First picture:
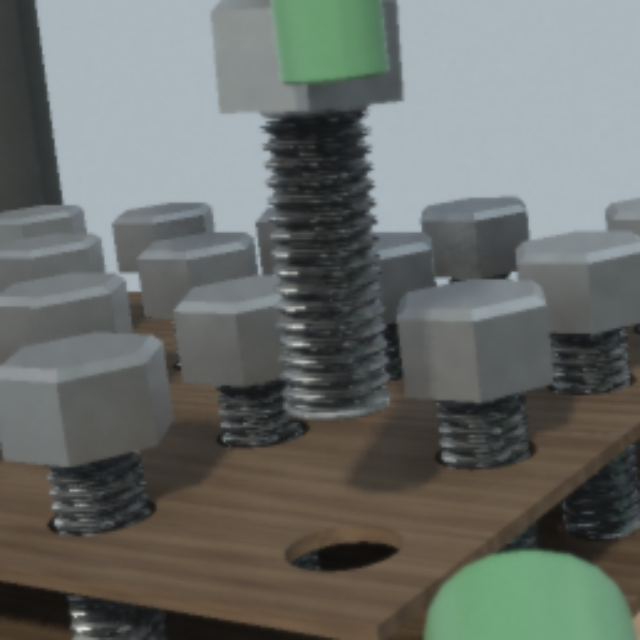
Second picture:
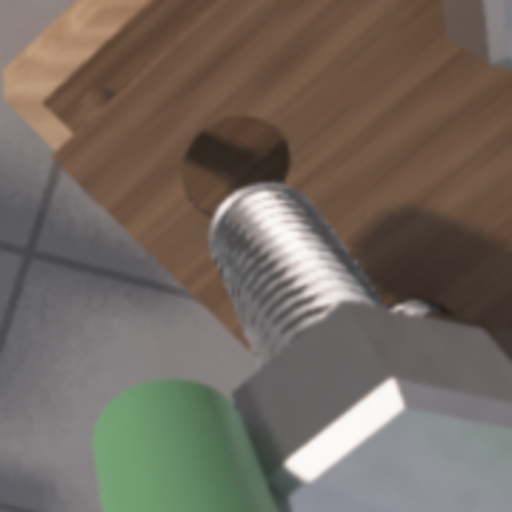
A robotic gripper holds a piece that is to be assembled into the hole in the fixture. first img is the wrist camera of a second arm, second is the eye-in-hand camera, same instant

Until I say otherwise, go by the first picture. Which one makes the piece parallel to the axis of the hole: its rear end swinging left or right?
Left
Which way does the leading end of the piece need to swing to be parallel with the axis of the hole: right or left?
Right
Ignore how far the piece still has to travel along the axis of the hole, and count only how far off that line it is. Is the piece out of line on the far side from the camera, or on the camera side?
On the camera side, 0.7 mm.
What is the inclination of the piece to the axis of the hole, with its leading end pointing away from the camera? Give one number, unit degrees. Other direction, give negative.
0
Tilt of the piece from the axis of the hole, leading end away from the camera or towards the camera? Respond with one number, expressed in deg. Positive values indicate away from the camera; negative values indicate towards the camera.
0
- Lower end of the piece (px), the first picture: [337, 407]
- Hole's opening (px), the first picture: [344, 547]
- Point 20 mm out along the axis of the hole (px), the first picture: [323, 375]
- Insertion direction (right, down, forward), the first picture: [0.10, 0.98, 0.19]
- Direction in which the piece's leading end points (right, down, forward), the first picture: [0.07, 0.98, 0.18]
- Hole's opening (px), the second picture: [238, 170]
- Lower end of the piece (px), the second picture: [263, 232]
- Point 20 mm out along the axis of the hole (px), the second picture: [281, 237]
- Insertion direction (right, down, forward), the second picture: [0.00, -0.34, 0.94]
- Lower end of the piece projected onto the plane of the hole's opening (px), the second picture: [230, 177]
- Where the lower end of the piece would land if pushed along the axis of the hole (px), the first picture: [354, 548]
